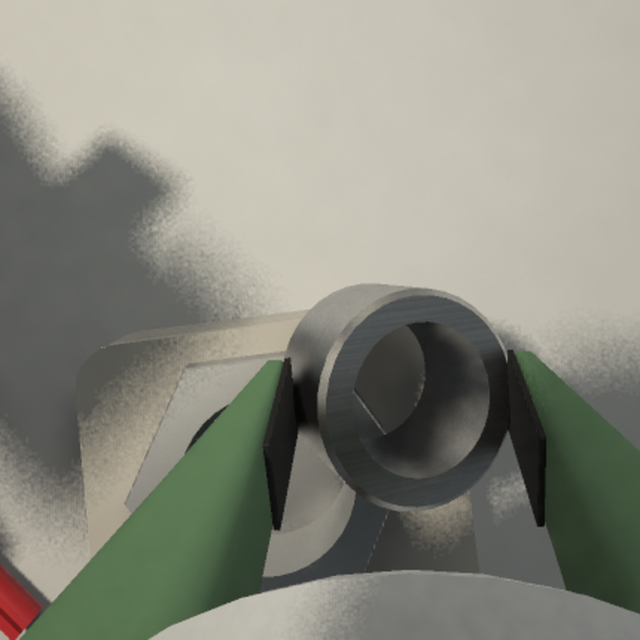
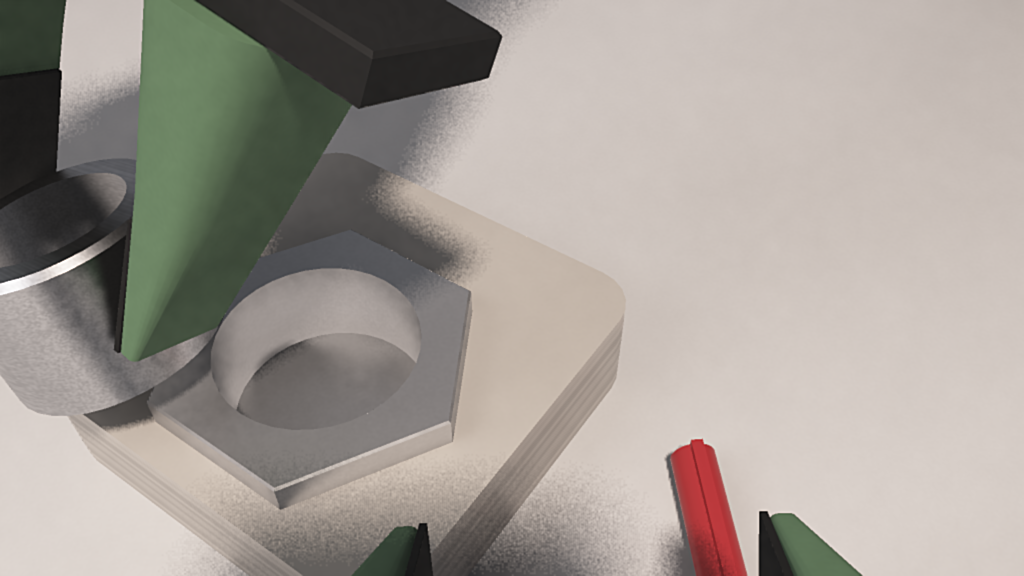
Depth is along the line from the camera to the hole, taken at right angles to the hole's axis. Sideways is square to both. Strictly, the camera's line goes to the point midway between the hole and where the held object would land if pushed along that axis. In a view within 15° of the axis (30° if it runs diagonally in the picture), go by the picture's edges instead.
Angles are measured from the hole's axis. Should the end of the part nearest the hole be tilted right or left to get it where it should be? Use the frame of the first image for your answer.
right

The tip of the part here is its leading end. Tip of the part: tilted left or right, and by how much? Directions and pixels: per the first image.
Left by 16.3°

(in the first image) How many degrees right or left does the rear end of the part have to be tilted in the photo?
16.3° left.

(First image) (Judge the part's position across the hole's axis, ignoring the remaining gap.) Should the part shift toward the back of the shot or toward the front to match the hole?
Toward the back

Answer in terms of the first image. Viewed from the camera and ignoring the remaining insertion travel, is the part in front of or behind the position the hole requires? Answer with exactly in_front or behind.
in_front

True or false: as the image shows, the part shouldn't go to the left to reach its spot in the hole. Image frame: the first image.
False

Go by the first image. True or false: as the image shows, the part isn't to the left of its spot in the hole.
True

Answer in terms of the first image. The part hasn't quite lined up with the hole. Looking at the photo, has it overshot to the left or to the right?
It has overshot to the right.
